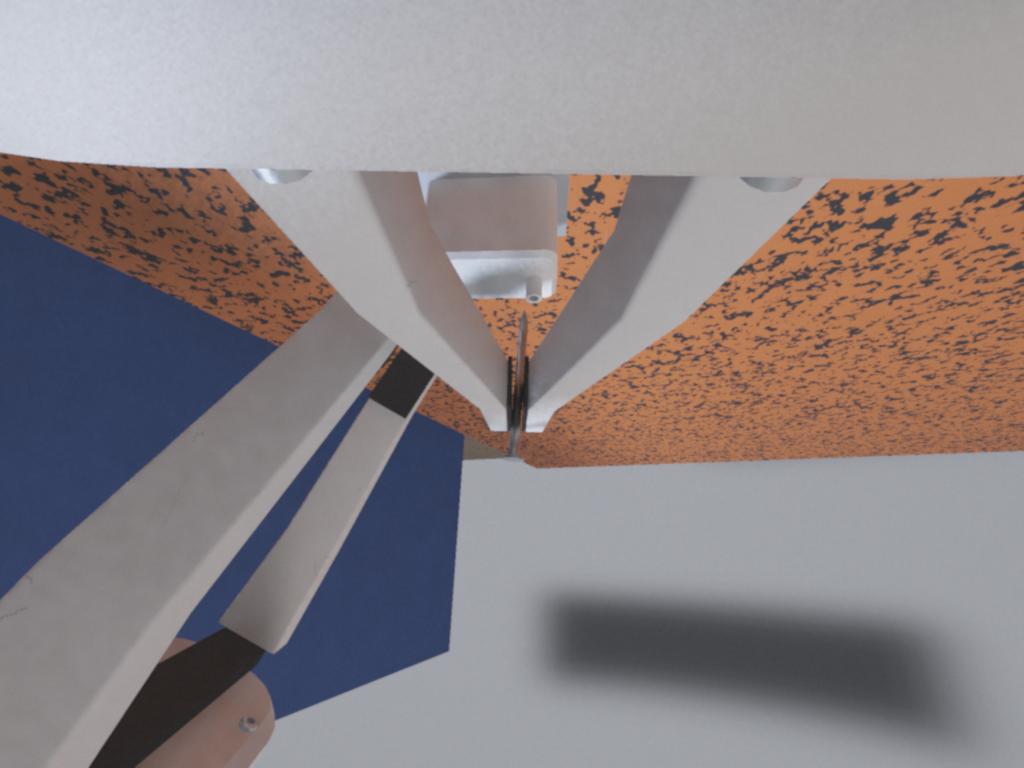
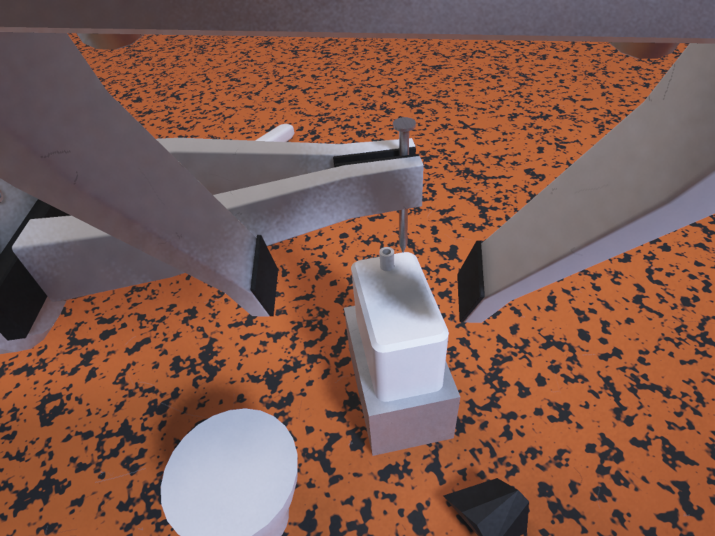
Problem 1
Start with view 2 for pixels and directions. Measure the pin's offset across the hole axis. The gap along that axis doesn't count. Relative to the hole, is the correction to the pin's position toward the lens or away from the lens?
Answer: Away from the lens
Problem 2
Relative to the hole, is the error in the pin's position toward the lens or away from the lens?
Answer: Toward the lens
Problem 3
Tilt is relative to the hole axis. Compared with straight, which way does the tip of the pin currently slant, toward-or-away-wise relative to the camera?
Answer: Away from the camera
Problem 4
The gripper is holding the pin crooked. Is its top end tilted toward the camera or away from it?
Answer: toward
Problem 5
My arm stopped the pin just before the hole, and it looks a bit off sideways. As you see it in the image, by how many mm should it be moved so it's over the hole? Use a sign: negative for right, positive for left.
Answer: +7 mm
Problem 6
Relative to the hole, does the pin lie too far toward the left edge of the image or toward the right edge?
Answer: It lies too far toward the right edge.
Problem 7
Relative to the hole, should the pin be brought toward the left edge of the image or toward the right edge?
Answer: It should be brought toward the left edge.
